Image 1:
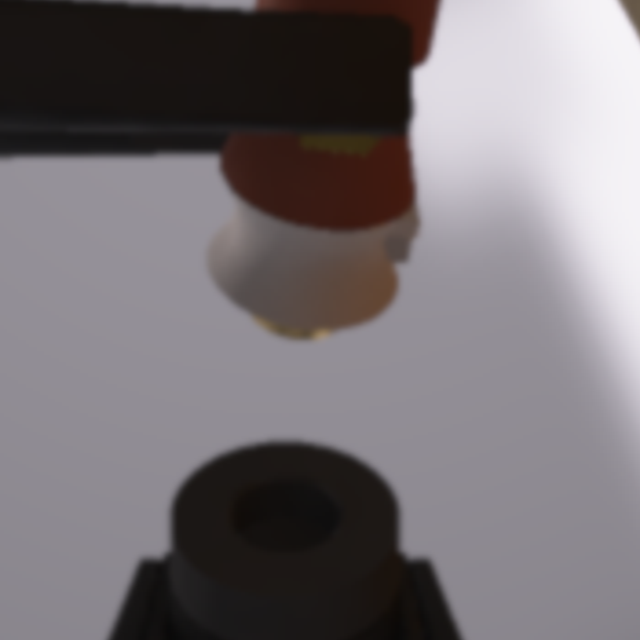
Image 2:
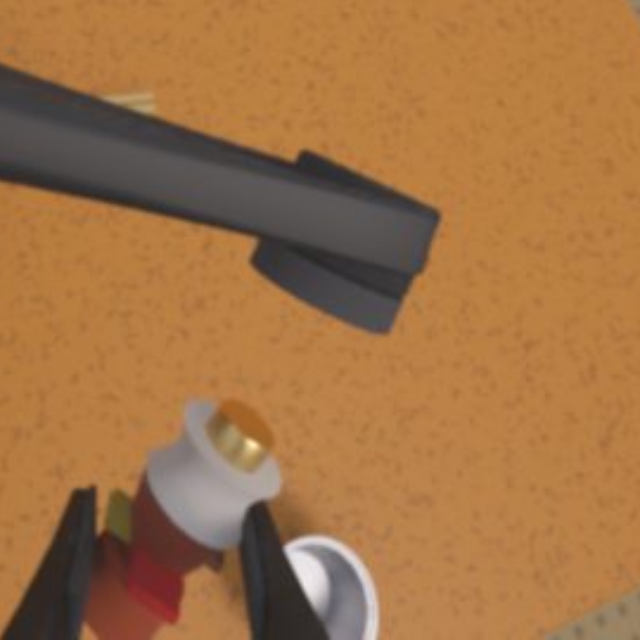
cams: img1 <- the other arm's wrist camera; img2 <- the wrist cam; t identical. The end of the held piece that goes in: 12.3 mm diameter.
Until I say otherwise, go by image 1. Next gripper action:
Tilt the held piece's back end 8° left and 10° away from the camera, pivoting on its leading end. Shift the held piece 1.2 mm left and 1.2 mm away from the camera. Then guide it straight in.
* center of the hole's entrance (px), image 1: [285, 511]
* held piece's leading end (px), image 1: [295, 306]
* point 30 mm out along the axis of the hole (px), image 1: [285, 279]
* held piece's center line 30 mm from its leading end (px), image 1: [334, 77]
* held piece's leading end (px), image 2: [249, 423]
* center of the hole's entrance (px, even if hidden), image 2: [317, 295]
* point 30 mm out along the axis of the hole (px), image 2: [250, 441]
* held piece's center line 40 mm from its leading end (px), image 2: [130, 578]
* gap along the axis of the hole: 27.3 mm
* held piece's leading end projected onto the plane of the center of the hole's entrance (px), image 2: [310, 290]
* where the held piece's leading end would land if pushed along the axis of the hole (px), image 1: [295, 518]
